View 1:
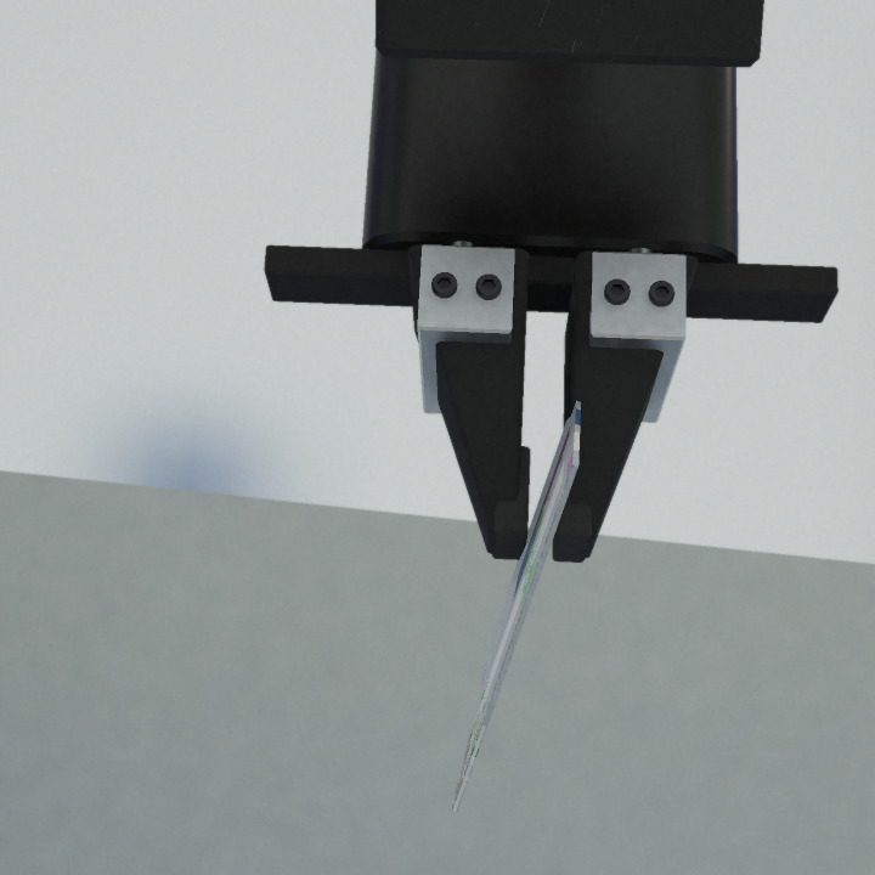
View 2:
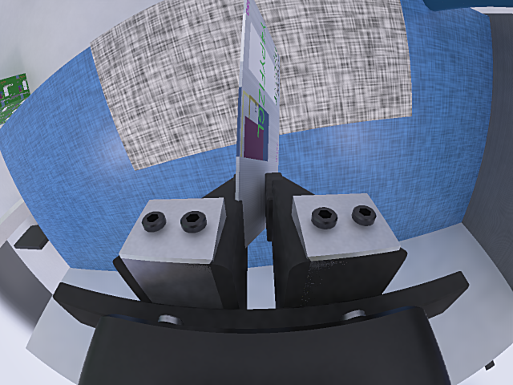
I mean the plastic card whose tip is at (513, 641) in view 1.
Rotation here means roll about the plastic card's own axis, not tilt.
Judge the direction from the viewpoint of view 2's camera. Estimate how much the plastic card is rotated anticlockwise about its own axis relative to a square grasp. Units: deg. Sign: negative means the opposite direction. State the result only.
16.2
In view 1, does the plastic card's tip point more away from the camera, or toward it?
Toward
